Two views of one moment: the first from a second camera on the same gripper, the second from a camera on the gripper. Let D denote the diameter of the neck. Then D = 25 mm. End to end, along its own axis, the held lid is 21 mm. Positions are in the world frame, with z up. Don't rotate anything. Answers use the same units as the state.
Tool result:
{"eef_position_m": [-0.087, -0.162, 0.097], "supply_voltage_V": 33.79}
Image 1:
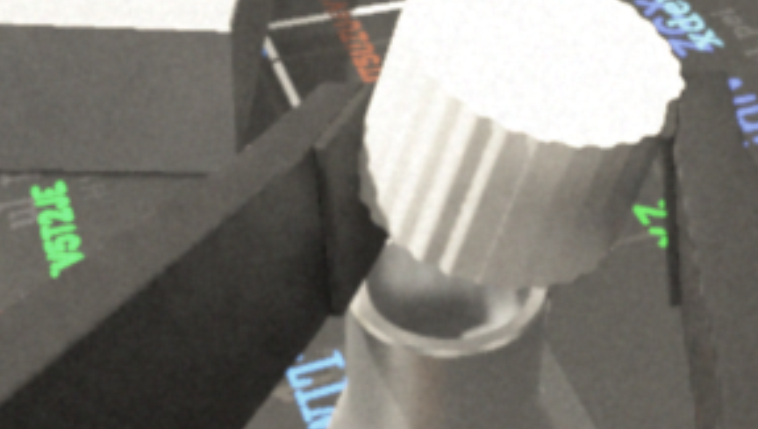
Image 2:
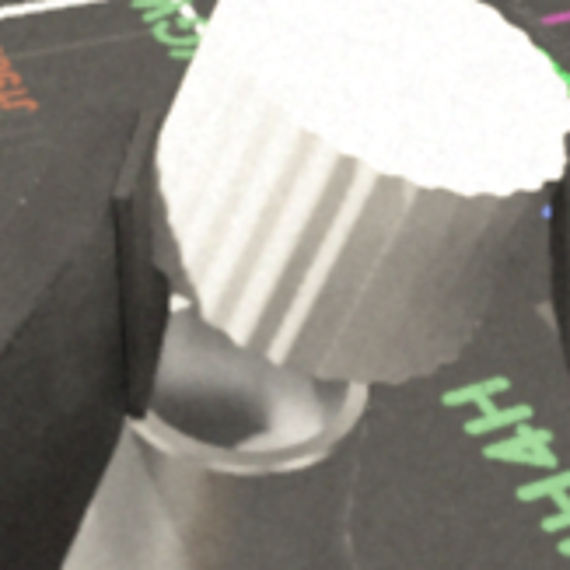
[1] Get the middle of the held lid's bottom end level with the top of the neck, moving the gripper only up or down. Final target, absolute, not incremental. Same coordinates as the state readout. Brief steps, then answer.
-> Now at [-0.087, -0.162, 0.097]
Move by [0.000, 0.000, -0.017]
x: -0.087 + 0.000 = -0.087
y: -0.162 + 0.000 = -0.162
z: 0.097 - 0.017 = 0.080
=> [-0.087, -0.162, 0.080]

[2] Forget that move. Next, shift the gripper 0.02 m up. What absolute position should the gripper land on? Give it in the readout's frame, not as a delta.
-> [-0.087, -0.162, 0.117]
